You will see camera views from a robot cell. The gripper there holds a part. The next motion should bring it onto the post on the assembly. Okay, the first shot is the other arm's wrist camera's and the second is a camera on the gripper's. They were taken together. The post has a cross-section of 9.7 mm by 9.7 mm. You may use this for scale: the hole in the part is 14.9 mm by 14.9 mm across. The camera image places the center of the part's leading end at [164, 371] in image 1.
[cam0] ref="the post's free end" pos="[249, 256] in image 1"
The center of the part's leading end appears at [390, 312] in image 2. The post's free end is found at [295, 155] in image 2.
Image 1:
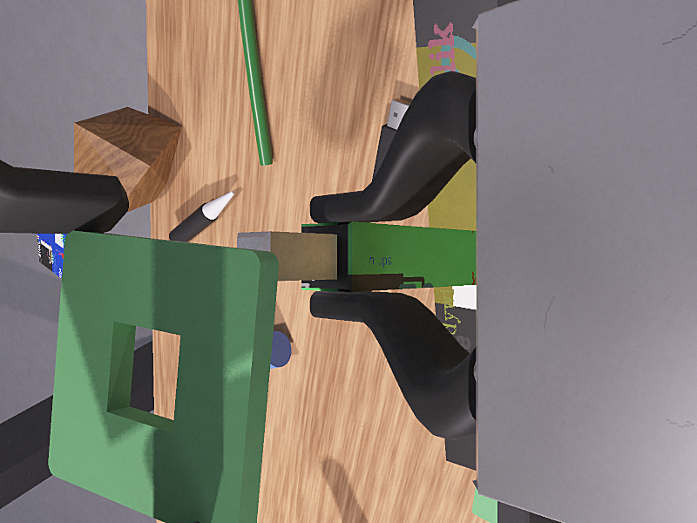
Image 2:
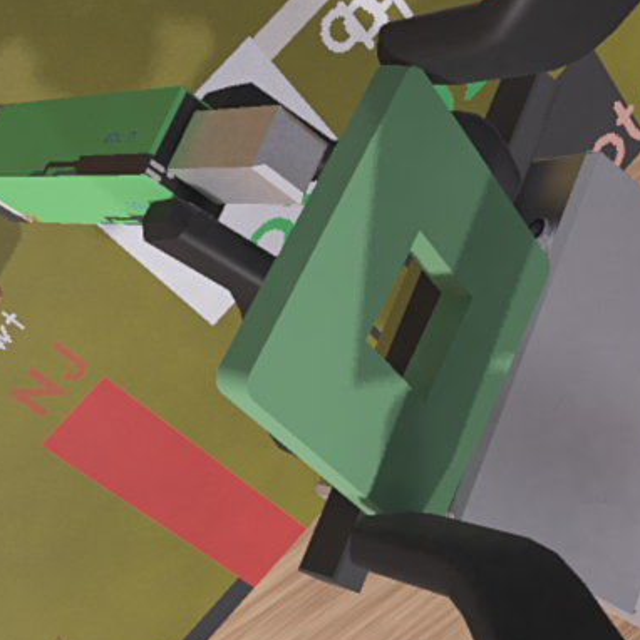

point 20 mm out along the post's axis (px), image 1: [161, 255]
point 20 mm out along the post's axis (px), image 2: [398, 152]
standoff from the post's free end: 23 mm
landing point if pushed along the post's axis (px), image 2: [270, 300]
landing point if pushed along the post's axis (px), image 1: [270, 355]
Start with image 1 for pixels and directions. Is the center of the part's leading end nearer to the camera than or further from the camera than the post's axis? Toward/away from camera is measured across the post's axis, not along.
nearer
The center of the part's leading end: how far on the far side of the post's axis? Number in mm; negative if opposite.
-4
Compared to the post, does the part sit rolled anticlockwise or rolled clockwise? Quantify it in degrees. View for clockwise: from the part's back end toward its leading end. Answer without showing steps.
clockwise, 5.5°
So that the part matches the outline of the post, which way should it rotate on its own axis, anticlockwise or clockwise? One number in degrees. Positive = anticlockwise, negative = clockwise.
5.5
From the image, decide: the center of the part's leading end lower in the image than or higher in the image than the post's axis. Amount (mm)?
lower, 19 mm
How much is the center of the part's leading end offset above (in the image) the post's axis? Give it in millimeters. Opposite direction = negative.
-19
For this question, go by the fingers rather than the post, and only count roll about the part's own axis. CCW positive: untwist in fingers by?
+29.7°
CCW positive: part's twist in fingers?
-29.7°
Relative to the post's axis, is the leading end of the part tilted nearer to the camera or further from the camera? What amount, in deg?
further, 9.9°
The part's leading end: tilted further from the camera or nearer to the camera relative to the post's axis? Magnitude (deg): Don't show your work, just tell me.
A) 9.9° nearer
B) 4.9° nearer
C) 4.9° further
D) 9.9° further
D
